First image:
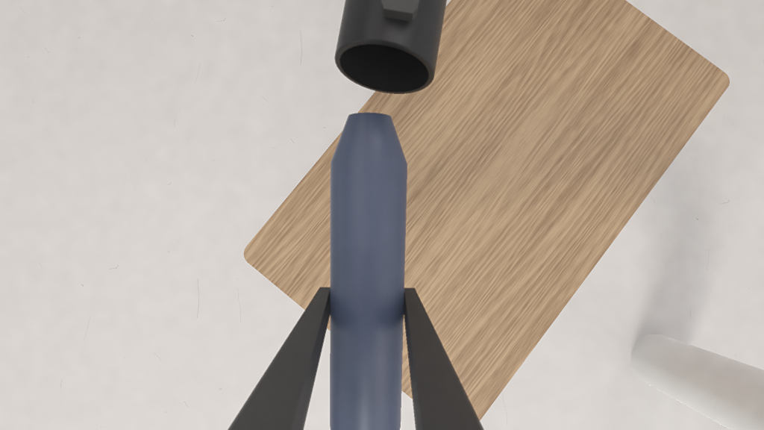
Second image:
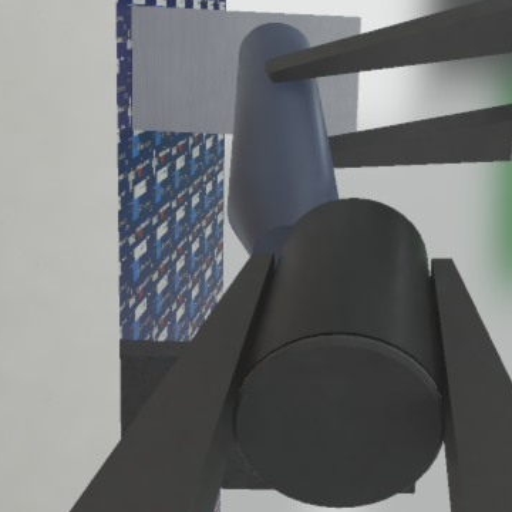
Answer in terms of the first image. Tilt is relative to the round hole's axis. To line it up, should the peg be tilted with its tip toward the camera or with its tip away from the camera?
Tilt it 10° with its tip away from the camera.
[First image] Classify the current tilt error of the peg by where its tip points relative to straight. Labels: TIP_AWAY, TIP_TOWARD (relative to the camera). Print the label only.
TIP_TOWARD
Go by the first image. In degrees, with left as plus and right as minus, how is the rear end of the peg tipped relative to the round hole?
-9°
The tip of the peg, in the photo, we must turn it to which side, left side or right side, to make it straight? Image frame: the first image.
right
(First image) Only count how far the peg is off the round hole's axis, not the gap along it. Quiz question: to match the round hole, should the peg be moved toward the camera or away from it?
Toward it
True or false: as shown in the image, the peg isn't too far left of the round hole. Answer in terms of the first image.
False
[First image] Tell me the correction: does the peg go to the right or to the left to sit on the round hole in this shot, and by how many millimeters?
To the right, 2.3 millimeters
